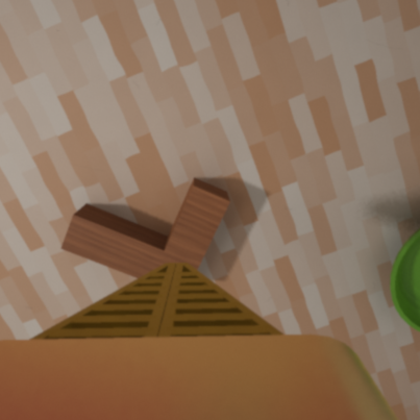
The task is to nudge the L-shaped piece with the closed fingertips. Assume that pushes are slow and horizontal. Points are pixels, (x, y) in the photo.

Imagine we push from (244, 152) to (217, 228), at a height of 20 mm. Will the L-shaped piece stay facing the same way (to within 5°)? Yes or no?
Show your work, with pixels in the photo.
In the photo, it goes mostly down.
The center of mass is at (156, 238). Projected to the push's height, it's at (154, 243).
The push's line passes right of the center of mass.
Pushing down, right of the center of mass, turns it clockwise.
Answer: No
